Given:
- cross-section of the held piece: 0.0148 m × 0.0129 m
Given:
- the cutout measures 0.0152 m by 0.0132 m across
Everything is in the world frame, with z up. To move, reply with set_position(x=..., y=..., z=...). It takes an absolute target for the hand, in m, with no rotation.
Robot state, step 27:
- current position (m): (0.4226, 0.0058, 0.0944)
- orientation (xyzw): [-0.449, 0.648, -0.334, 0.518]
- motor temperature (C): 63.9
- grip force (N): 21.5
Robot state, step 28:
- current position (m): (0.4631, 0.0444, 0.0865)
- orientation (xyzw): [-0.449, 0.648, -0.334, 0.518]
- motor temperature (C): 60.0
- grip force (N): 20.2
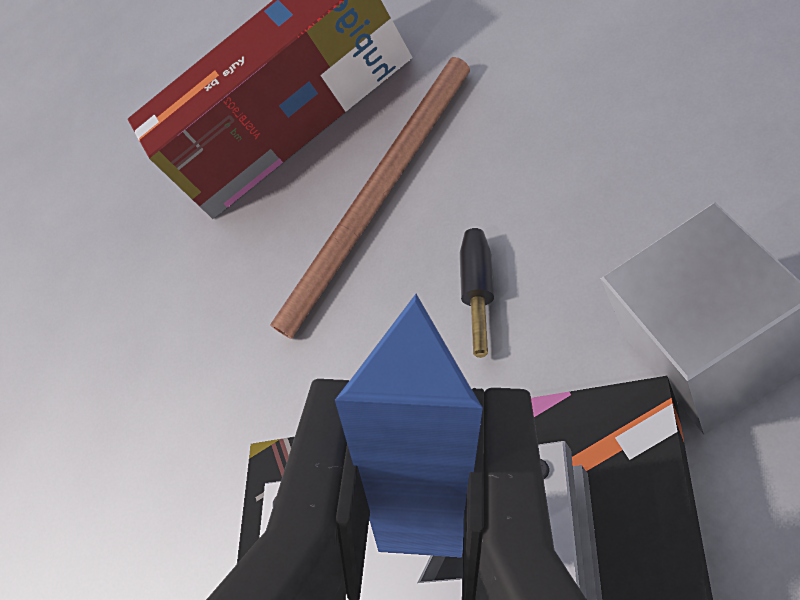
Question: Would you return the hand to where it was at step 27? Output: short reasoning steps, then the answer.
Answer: Now at (0.4631, 0.0444, 0.0865)
Move by (-0.0405, -0.0386, 0.0079)
x: 0.4631 - 0.0405 = 0.4226
y: 0.0444 - 0.0386 = 0.0058
z: 0.0865 + 0.0079 = 0.0944
Answer: set_position(x=0.4226, y=0.0058, z=0.0944)
